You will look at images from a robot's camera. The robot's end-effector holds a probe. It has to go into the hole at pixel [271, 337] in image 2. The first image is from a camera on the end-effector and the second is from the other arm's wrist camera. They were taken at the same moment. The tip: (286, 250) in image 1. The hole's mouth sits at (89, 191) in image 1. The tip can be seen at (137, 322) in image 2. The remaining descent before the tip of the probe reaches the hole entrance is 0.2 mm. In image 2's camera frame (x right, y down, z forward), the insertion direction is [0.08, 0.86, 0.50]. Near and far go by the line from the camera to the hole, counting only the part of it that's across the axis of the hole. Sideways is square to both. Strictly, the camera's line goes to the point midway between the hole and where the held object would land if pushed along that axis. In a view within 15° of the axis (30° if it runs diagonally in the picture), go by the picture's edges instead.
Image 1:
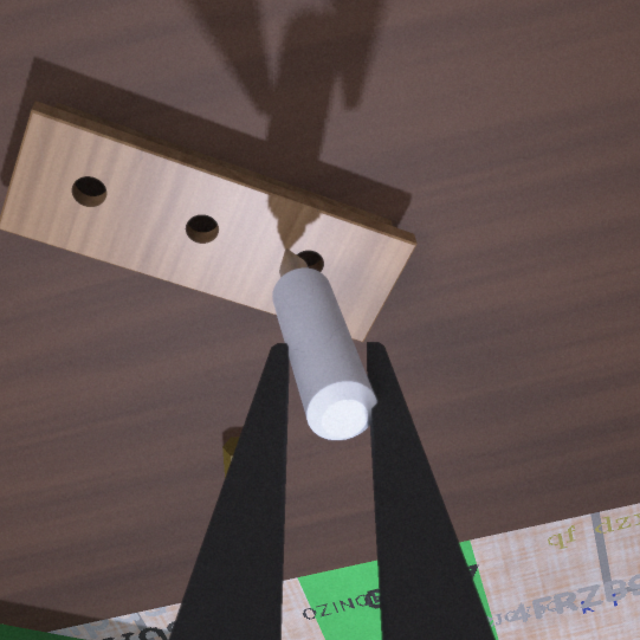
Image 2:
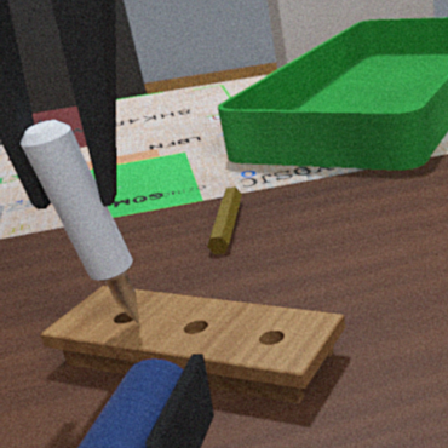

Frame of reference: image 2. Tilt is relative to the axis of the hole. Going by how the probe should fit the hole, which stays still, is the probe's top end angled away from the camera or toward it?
The top end is angled 2 degrees toward the camera.
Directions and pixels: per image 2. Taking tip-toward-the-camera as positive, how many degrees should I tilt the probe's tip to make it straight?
2 degrees
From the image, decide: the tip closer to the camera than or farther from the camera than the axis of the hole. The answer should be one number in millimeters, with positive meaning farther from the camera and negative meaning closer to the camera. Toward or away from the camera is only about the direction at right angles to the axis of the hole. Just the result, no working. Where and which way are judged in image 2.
+24.4
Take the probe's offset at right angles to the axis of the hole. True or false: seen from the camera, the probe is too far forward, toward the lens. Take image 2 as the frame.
False
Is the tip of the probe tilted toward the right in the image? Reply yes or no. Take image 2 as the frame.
yes
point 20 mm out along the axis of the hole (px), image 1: (75, 244)
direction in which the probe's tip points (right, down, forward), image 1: [-0.20, -0.49, 0.85]
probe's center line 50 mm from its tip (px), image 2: (56, 157)
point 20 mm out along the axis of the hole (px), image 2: (258, 270)
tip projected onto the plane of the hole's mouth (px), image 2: (138, 322)
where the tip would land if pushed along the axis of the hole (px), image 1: (286, 249)
